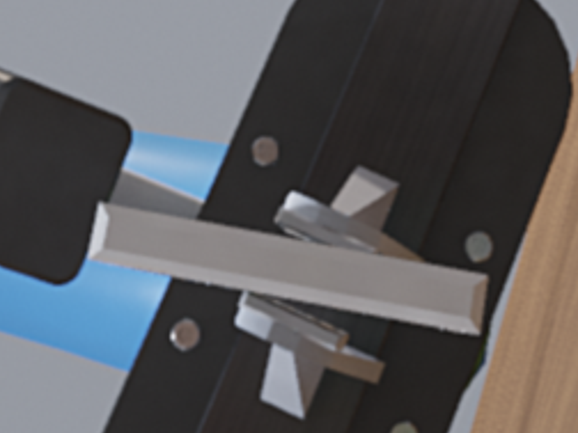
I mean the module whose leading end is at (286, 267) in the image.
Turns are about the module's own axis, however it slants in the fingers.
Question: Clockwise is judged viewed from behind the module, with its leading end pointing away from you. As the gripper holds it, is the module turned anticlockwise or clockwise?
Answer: clockwise
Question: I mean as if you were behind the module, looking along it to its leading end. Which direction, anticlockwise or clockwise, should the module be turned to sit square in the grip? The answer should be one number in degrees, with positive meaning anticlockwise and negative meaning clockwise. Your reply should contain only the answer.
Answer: 13
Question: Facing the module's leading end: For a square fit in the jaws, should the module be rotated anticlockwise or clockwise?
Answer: clockwise
